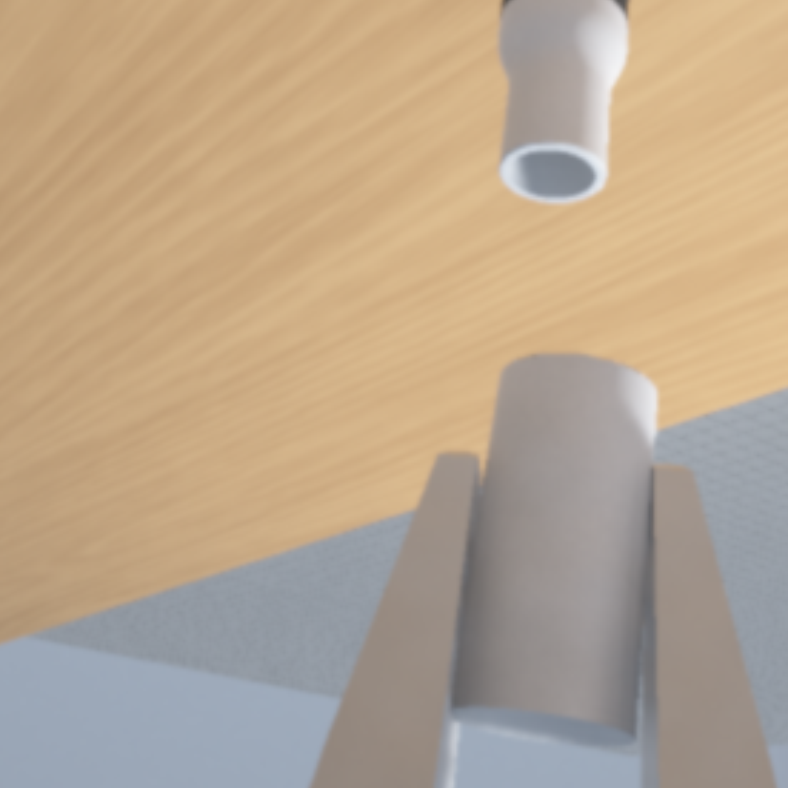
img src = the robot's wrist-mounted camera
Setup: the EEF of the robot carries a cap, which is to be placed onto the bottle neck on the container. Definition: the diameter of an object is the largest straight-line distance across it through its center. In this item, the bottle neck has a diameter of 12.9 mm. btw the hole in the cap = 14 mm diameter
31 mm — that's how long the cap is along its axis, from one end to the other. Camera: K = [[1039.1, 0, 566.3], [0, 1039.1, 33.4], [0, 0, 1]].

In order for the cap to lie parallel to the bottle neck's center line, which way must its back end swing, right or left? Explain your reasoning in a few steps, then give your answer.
Leading end at (577, 385)
30 mm back along its center line: (541, 713)
If it were straight, that would be at (561, 715)
The difference has a component of 20.0 px left
At about 11.28 px/mm, that's 20.0 / 11.28 = 1.8 mm
Its back end leans asin(1.8 / 30) = 3° that way, so its leading end points right
=> right
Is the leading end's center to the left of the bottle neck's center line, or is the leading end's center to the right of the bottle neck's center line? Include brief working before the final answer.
Leading end at (577, 385), bottle neck at (552, 174)
Gap along the axis ≈ 24.0 mm
Pushed straight on, it lands at (587, 194)
Its miss has a component of 36.4 px right
Scale that way ≈ 8.25 px/mm
Offset = 36.4 / 8.25 = 4.4 mm
=> right
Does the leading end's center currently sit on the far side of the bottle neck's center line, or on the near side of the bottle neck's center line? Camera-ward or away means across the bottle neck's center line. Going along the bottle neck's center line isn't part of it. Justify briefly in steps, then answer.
Leading end at (577, 385), bottle neck at (552, 174)
Gap along the axis ≈ 24.0 mm
Pushed straight on, it lands at (587, 194)
Its miss has a component of 17.8 px to the far side
Scale that way ≈ 4.51 px/mm
Offset = 17.8 / 4.51 = 3.9 mm
=> far side
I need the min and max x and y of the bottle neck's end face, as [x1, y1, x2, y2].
[498, 143, 606, 203]
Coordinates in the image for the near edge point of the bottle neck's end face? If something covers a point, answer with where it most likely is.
(553, 143)
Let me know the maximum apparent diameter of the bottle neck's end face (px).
107 px
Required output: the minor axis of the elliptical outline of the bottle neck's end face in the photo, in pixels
59 px
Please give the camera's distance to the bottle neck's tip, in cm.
12.6 cm
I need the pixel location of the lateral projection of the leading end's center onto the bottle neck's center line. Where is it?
(537, 367)
